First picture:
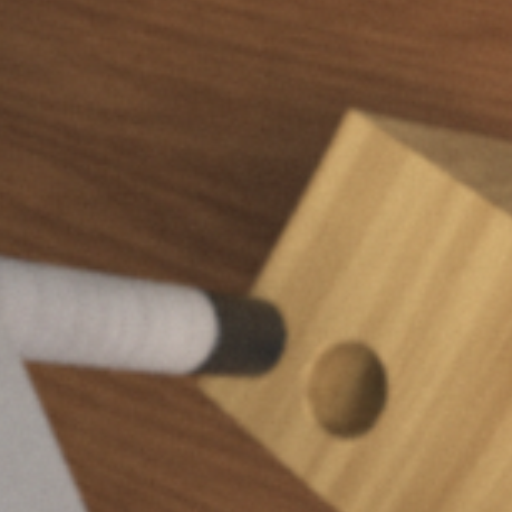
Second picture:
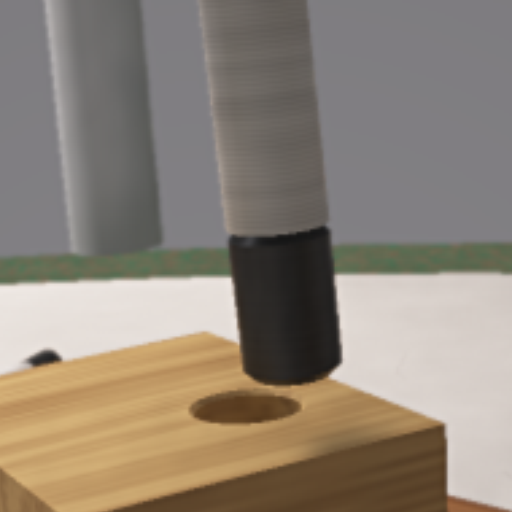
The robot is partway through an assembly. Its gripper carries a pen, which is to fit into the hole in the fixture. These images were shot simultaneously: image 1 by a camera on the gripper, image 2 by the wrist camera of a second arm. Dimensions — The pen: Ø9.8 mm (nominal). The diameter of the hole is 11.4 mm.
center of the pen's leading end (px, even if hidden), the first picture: [257, 338]
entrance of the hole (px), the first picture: [343, 389]
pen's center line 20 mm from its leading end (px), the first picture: [150, 326]
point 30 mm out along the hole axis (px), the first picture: [179, 390]
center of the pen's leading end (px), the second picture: [293, 373]
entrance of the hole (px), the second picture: [247, 405]
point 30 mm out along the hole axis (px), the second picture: [226, 119]
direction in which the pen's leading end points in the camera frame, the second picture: [0.11, 0.90, 0.43]
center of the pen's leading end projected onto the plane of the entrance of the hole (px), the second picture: [297, 429]
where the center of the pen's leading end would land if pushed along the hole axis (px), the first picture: [286, 339]
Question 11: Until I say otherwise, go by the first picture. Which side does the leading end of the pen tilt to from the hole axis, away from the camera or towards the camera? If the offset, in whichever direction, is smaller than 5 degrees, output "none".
none
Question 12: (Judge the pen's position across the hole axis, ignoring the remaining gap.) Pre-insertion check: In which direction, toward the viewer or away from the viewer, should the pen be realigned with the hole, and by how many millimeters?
Toward the viewer, 8.5 mm
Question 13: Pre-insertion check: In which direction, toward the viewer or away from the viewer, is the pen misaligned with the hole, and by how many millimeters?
Away from the viewer, 8.5 mm
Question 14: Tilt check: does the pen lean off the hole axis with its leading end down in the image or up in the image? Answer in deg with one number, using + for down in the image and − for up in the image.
2
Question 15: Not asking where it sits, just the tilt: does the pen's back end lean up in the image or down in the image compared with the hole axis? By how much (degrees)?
2 degrees up
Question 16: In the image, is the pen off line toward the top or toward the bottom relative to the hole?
Toward the top
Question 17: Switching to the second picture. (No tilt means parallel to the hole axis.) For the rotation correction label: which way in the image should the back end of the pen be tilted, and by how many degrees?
Right, 2°
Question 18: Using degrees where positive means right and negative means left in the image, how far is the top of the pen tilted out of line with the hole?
-2°
